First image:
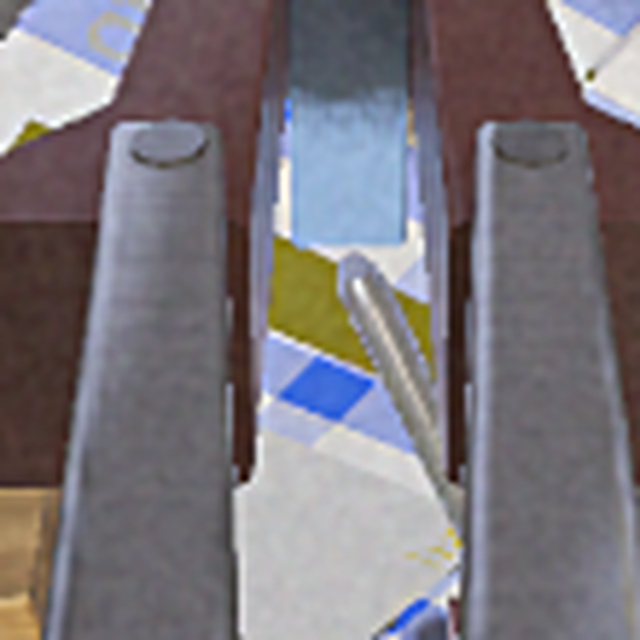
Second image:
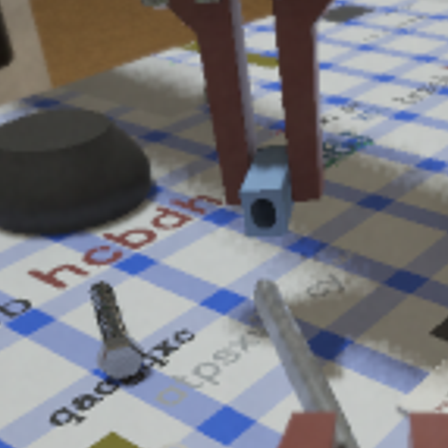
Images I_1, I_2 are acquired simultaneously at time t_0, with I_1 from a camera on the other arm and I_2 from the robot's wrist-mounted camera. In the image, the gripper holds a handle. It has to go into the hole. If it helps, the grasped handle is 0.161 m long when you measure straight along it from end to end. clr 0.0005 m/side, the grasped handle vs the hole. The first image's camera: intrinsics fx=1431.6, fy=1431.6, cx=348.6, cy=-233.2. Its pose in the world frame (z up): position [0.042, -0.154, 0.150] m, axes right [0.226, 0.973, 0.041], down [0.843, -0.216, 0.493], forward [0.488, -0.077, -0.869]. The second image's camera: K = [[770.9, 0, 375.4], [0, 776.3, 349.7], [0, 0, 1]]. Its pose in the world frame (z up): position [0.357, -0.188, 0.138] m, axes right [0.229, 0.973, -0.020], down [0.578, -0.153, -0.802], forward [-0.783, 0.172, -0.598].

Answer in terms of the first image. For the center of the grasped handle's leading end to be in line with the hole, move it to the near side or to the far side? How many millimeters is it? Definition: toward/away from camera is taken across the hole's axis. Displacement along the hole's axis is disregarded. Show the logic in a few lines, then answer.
The first image: leading end at (353, 266), hole at (349, 198)
The second image: leading end at (261, 286), hole at (263, 213)
Let g be the gap along the axis, d the offset away from the first image's camera, and s the offset to the right in the first image
s ≈ 0.5 mm
In the first image it looks 7.9 mm out along the axis: 0.74 g - 0.67 d = 7.9
In the second image it looks 18.5 mm out along the axis: 0.41 g + 0.83 d - 0.37 s = 18.5
Solving: g = 21.5 mm, d = 11.9 mm
Answer: Near side, 11.9 mm

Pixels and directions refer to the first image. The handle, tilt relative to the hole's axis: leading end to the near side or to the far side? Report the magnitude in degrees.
Near side, 1°

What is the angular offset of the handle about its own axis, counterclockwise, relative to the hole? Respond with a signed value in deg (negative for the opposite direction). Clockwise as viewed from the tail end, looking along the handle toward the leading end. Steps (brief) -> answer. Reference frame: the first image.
Across its leading end, its midline runs from (340, 273) to (366, 258)
Matched to the hole, that would run from (339, 270) to (367, 262)
So it's rolled about 22° clockwise
Answer: -22
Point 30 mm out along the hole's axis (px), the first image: (349, 398)
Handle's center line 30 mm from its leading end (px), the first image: (430, 428)
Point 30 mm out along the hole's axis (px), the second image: (248, 261)
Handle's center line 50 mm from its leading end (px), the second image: (311, 388)
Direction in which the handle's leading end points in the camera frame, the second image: [-0.33, -0.50, 0.80]
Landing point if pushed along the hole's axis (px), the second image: (271, 252)
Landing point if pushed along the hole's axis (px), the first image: (353, 125)
